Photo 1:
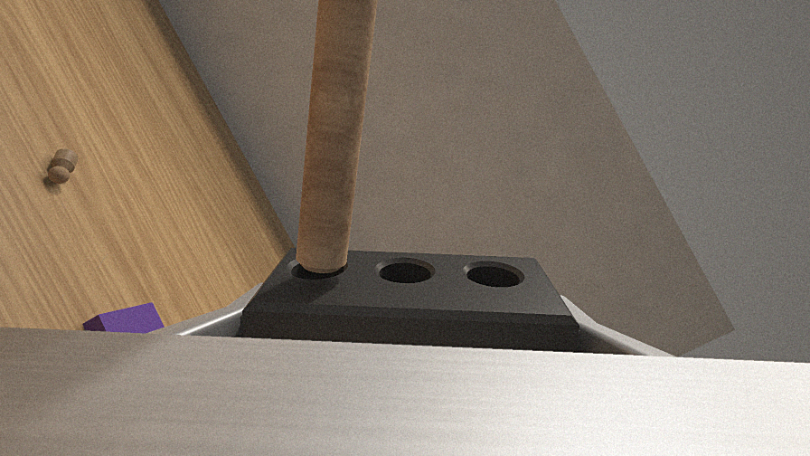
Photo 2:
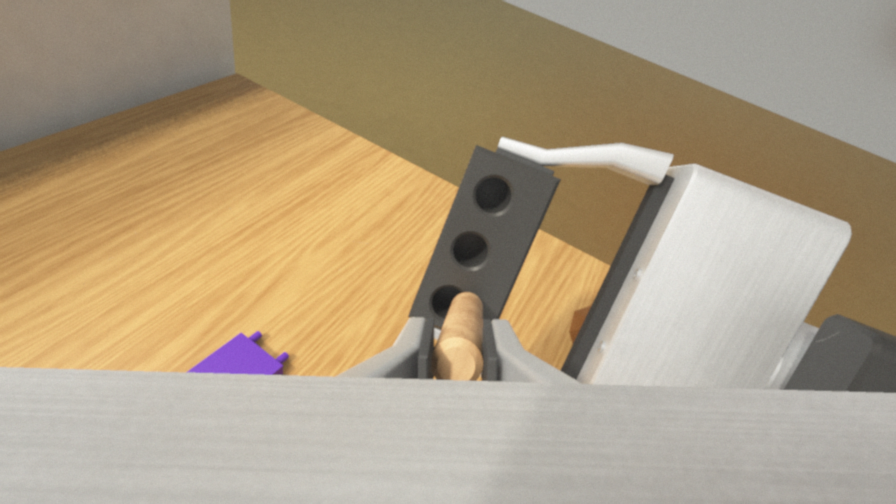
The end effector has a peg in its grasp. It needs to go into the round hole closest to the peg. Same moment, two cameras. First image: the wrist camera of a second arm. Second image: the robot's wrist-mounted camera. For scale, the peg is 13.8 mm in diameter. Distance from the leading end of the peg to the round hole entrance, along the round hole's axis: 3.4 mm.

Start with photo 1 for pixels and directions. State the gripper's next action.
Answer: Tilt the peg's rear end 7.4 deg left and 3.6 deg closer to the camera, pivoting on its tip. Move the peg 1 mm left and 8 mm farther from the camera. Then push it straight in.
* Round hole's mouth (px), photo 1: (317, 265)
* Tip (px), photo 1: (320, 266)
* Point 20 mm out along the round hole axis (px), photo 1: (315, 200)
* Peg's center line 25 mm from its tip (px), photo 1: (330, 177)
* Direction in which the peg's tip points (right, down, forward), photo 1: [-0.15, 0.96, 0.24]
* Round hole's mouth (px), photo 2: (448, 304)
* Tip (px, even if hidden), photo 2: (467, 307)
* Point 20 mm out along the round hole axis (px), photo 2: (447, 318)
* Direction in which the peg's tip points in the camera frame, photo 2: [0.07, -0.06, 1.00]
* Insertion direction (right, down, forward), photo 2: [0.03, -0.19, 0.98]
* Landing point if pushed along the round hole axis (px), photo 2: (466, 304)
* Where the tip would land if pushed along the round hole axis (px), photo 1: (321, 277)
